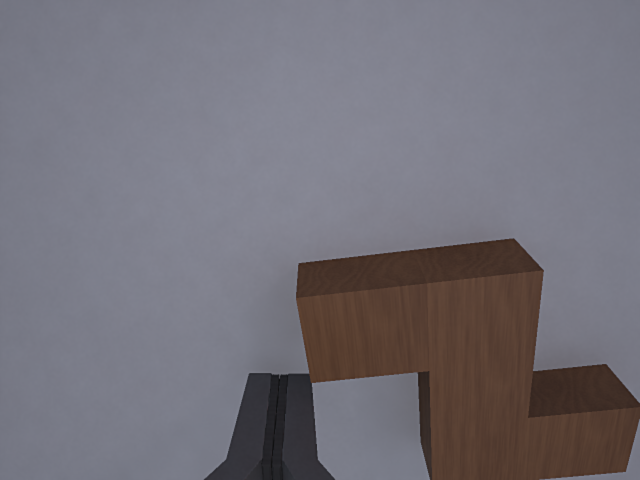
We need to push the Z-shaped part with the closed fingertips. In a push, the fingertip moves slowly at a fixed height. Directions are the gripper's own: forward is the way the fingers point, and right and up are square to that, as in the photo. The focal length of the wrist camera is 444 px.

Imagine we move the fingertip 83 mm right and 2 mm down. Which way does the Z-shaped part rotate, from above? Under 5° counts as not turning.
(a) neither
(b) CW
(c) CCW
c

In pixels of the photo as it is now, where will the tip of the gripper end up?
(540, 390)
